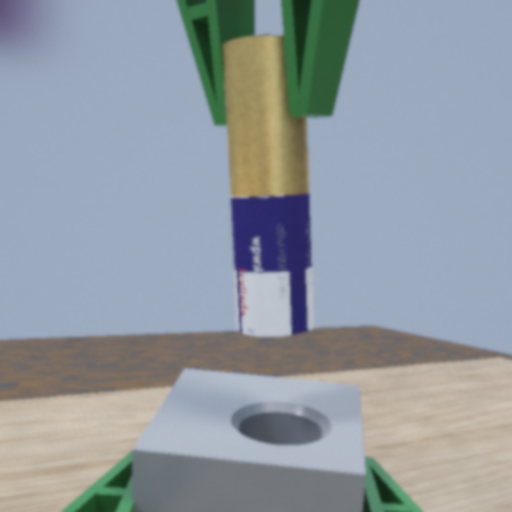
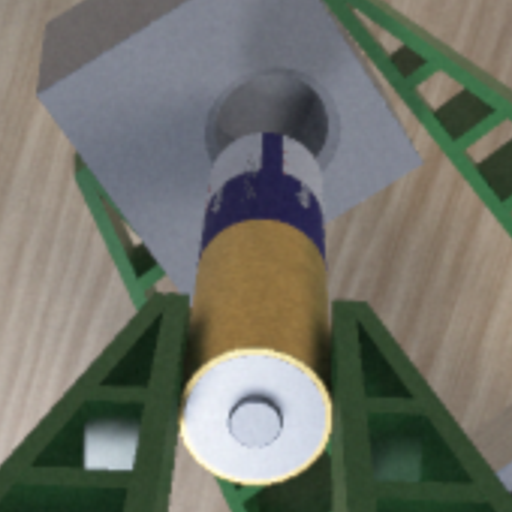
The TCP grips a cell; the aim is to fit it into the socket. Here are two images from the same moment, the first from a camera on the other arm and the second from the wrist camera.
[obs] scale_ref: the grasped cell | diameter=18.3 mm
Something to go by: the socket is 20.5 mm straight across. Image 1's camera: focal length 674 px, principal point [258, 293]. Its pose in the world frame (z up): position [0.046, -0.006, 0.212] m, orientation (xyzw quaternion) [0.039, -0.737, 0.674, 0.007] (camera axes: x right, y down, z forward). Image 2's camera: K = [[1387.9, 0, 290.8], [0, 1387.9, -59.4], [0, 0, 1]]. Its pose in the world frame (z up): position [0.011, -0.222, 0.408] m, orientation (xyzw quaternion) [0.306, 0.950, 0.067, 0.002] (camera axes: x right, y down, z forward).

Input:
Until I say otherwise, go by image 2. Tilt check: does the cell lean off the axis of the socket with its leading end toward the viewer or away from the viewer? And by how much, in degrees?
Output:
2 degrees away

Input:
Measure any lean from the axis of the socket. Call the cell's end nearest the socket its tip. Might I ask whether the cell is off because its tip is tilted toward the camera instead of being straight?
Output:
No

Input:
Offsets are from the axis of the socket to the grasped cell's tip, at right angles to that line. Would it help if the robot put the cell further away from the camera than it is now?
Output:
Yes

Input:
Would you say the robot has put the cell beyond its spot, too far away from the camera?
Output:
No

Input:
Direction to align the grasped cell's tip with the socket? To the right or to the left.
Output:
Right

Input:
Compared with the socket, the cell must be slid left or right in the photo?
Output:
Right
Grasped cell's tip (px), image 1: [275, 328]
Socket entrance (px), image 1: [281, 422]
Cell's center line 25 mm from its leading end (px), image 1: [271, 223]
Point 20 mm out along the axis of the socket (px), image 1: [286, 343]
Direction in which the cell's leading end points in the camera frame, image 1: [0.04, 0.99, 0.16]
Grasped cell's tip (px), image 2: [265, 184]
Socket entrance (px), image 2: [273, 132]
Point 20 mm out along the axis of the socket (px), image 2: [287, 179]
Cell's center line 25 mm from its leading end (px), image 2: [262, 256]
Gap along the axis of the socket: 0.023 m
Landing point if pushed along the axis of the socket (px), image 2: [251, 130]
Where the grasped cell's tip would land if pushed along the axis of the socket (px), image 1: [269, 416]
